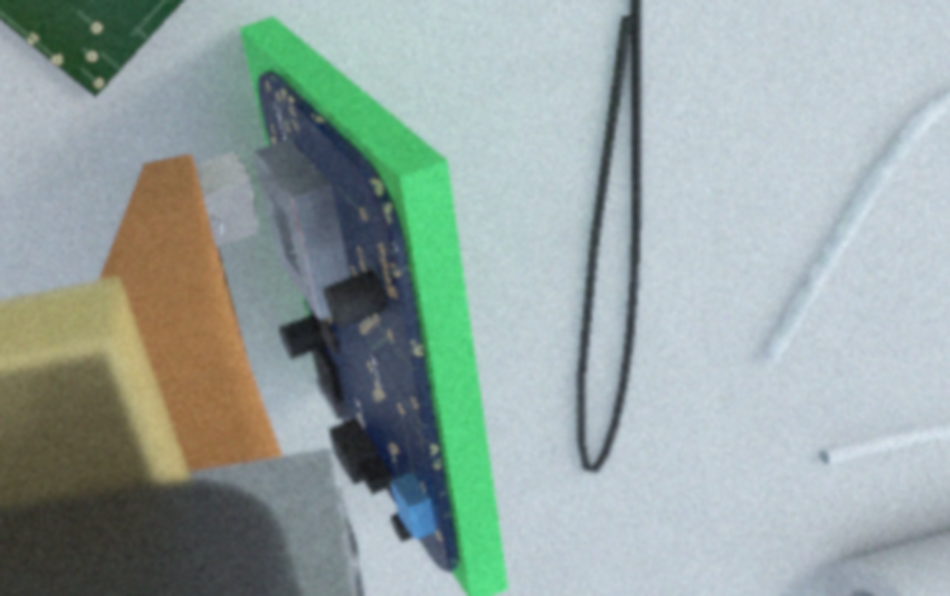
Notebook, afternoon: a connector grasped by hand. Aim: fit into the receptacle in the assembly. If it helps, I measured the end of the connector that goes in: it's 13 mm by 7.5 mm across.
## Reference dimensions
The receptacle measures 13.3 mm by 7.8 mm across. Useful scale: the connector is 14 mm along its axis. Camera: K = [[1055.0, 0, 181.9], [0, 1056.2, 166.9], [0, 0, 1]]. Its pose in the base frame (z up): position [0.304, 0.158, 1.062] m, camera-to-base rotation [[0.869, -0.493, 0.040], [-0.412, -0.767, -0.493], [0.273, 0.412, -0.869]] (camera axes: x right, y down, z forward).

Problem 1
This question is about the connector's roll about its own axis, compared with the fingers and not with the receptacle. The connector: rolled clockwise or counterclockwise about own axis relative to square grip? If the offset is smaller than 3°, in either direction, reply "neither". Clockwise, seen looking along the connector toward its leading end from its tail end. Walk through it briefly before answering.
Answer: Across its leading end, its midline runs from (239, 177) to (255, 207)
Square in the fingers, that would run from (240, 181) to (254, 203)
So it's rolled about 13° clockwise
Answer: clockwise
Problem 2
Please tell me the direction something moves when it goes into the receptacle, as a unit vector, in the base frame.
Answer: [0.98, -0.19, 0.00]
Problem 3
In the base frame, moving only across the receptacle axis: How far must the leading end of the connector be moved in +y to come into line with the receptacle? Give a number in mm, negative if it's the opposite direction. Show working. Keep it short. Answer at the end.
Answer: Move down in the image ≈ 8.7 mm, along [-0.16, -0.83, 0.54]
Move away from the camera ≈ 2.1 mm, along [-0.10, -0.53, -0.84]
y: 8.7 × -0.83 + 2.1 × -0.53 = -8.3 mm
Answer: -8.3
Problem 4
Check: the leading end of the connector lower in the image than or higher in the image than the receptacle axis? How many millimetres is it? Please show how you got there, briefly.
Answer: Leading end at (247, 191), receptacle at (285, 234)
Gap along the axis ≈ 3.7 mm
Pushed straight in, it lands at (268, 184)
Its miss has a component of 53.2 px up in the image
Scale that way ≈ 6.11 px/mm
Offset = 53.2 / 6.11 = 8.7 mm
Answer: higher, 8.7 mm
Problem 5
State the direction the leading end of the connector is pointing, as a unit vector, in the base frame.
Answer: [0.98, -0.20, 0.03]
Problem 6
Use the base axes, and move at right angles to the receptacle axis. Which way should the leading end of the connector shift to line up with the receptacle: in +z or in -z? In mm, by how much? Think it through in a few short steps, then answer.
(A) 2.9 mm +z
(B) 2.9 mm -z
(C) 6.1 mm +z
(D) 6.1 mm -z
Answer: Move down in the image ≈ 8.7 mm, along [-0.16, -0.83, 0.54]
Move away from the camera ≈ 2.1 mm, along [-0.10, -0.53, -0.84]
z: 8.7 × 0.54 + 2.1 × -0.84 = 2.9 mm
Answer: A
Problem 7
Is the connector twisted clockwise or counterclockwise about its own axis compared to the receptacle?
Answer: clockwise
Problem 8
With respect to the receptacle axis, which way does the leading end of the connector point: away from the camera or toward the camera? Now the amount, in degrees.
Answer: toward, 1°
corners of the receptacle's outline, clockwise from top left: (268, 190), (285, 212), (301, 278), (284, 255)
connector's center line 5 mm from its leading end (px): (218, 201)
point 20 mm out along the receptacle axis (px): (171, 277)
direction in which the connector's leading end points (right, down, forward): [0.94, -0.32, 0.11]
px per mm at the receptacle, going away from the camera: 1.2
